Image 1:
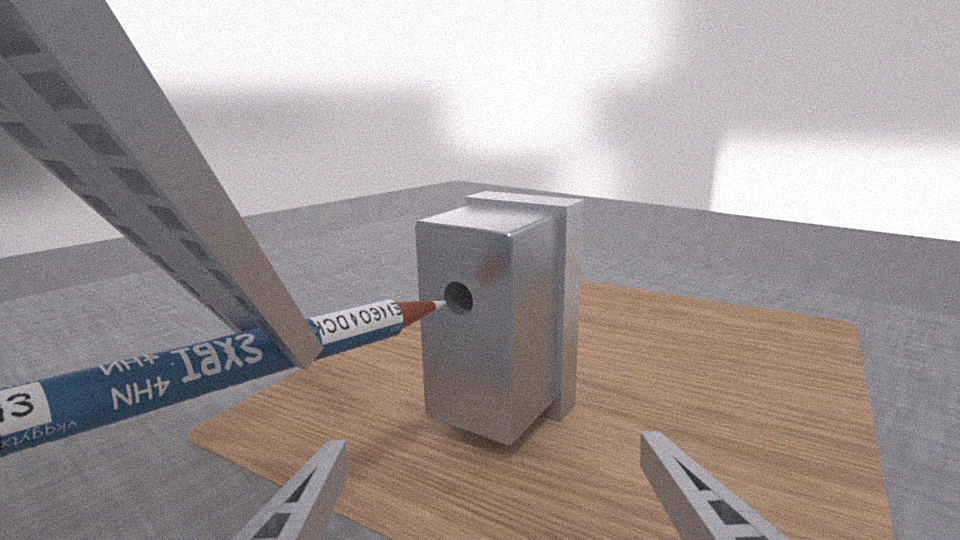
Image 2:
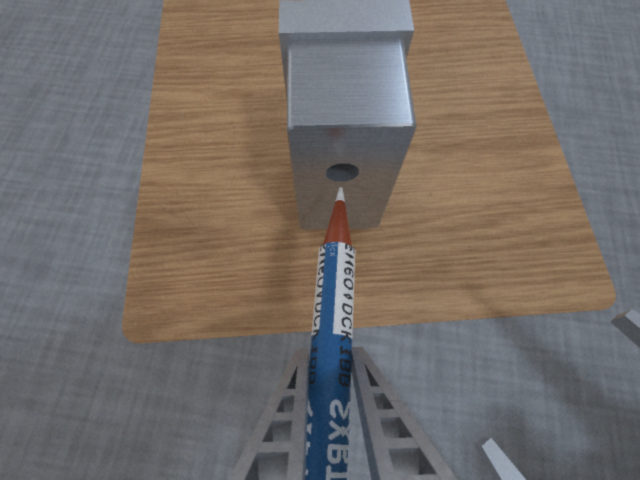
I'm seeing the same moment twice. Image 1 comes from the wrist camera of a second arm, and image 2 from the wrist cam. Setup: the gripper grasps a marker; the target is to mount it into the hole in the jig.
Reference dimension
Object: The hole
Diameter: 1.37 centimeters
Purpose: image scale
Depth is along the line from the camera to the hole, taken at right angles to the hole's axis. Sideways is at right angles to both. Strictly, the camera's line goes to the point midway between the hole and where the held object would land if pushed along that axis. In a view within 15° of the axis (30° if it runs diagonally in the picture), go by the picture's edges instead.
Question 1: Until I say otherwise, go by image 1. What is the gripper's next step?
Swing the marker's tail end 8.8° toward the bottom of the picture, pivoting on its leading end. Move the marker 0.1 cm toward the bottom of the picture and 0.1 cm to the near side. Then slide it straight in.
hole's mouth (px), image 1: (458, 298)
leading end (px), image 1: (444, 302)
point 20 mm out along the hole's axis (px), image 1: (425, 316)
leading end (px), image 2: (340, 188)
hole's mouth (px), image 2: (342, 172)
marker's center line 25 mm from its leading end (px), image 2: (337, 244)
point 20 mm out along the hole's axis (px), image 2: (344, 218)
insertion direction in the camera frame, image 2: [-0.03, -0.93, 0.36]
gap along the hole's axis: 0.7 cm
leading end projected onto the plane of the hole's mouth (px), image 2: (339, 172)
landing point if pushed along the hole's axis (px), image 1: (456, 296)
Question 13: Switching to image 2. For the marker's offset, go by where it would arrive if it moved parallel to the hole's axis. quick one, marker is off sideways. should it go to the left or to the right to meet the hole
to the right
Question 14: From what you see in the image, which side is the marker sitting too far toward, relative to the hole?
The left
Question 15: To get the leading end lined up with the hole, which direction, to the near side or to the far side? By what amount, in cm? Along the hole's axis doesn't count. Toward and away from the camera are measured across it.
far side, 0.1 cm
